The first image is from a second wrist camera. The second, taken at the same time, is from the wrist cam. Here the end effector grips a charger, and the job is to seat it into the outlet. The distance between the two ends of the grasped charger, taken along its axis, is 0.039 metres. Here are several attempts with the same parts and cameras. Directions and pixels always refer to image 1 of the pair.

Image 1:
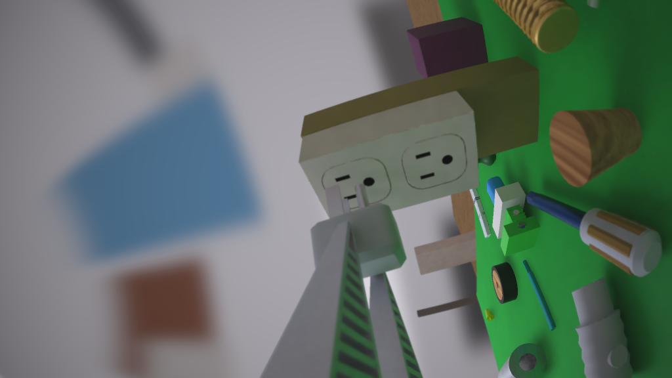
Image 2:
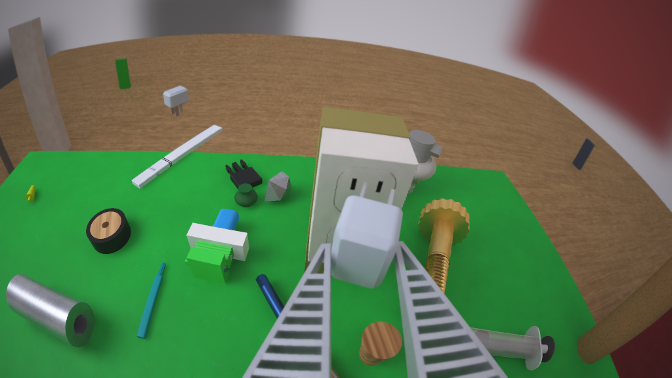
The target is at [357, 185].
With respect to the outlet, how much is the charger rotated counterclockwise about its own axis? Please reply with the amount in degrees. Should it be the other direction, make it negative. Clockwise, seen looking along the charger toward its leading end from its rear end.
+2
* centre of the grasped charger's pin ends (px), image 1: [347, 190]
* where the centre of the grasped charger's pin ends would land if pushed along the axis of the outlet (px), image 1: [346, 180]
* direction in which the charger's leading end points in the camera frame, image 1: [-0.15, -0.80, 0.58]

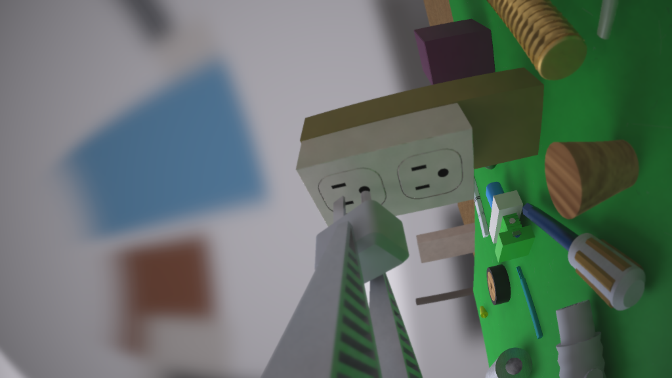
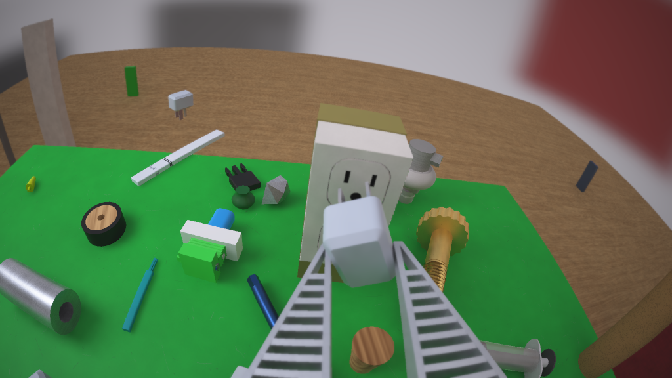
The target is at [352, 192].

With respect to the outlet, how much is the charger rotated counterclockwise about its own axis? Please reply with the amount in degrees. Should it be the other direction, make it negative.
+27
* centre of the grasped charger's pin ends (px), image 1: [356, 200]
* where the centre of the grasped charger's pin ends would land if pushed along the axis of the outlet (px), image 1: [356, 192]
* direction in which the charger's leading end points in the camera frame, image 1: [-0.01, -0.65, 0.76]

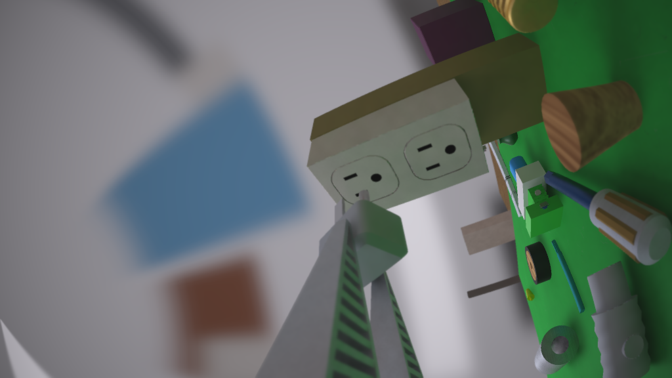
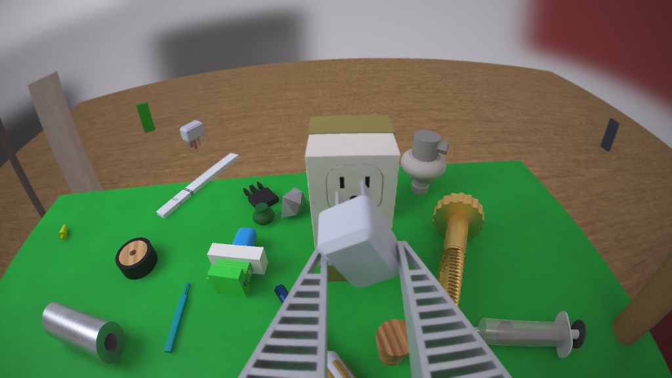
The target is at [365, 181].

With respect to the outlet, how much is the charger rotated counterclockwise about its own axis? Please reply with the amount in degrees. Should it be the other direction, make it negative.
+28
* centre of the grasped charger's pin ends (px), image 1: [356, 200]
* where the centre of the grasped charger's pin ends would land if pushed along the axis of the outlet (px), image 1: [356, 184]
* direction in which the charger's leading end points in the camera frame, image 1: [-0.01, -0.65, 0.76]

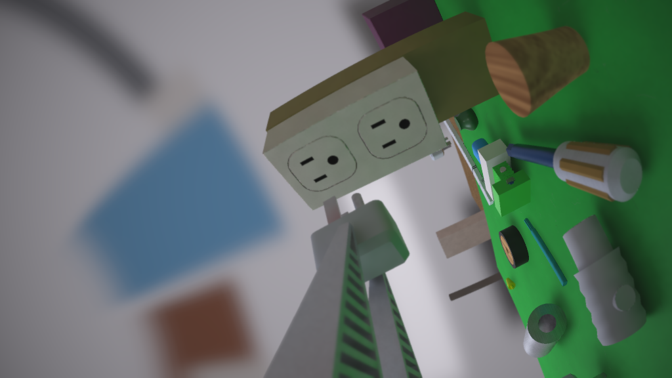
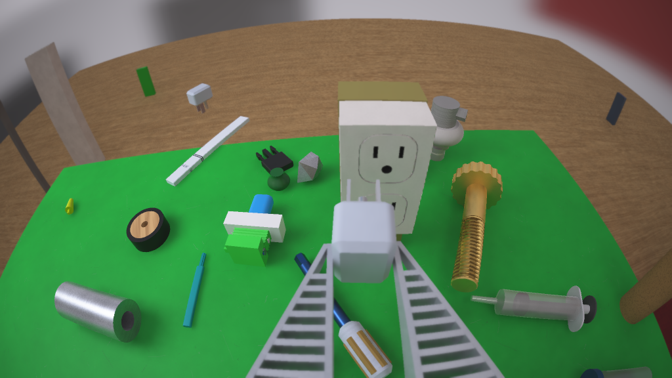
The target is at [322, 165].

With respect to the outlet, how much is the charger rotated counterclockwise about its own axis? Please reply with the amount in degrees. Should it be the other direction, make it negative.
0
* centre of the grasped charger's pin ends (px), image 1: [345, 202]
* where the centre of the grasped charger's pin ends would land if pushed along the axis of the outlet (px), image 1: [342, 179]
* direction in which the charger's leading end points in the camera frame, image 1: [-0.18, -0.62, 0.77]

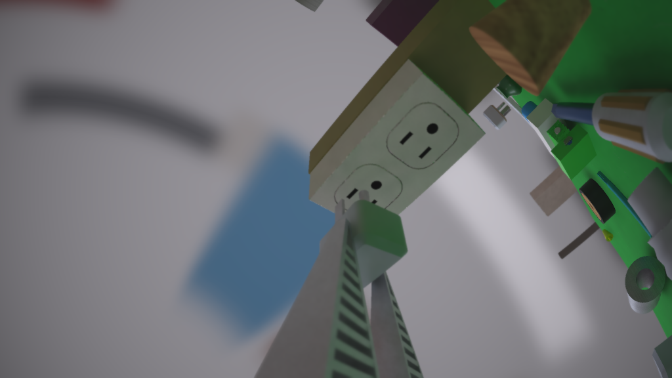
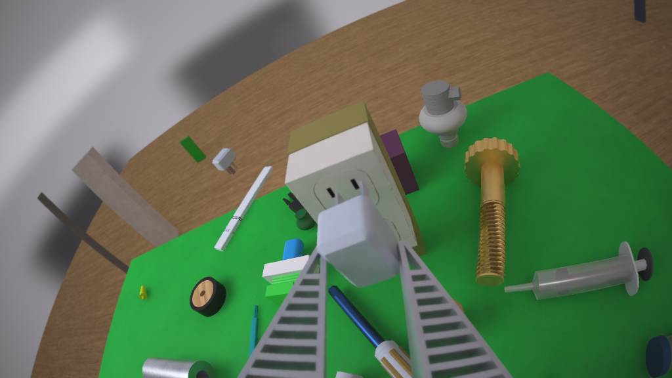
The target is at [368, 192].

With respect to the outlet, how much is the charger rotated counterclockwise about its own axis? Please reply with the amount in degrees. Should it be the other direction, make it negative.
+6
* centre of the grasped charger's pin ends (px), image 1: [356, 201]
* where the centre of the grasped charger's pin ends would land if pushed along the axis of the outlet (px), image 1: [355, 191]
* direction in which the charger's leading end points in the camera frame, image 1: [-0.01, -0.65, 0.76]

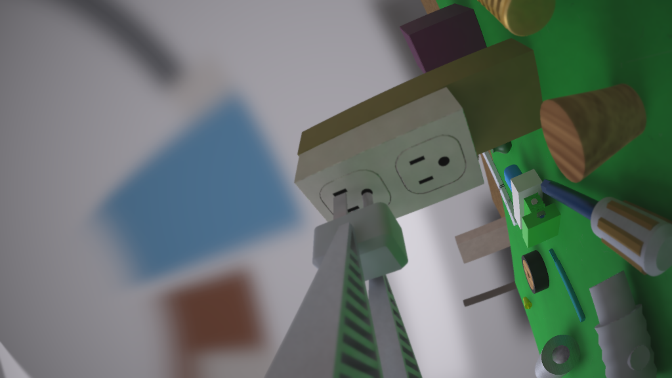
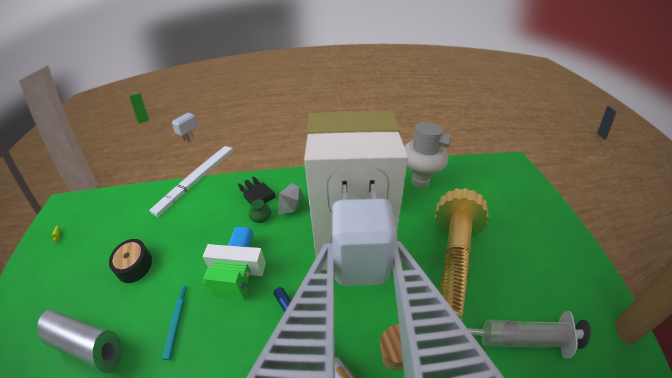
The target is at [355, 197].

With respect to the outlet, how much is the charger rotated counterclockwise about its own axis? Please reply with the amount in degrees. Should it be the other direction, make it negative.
0
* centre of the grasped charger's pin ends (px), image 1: [356, 200]
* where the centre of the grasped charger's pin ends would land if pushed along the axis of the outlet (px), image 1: [355, 197]
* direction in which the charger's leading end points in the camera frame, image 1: [-0.01, -0.65, 0.76]
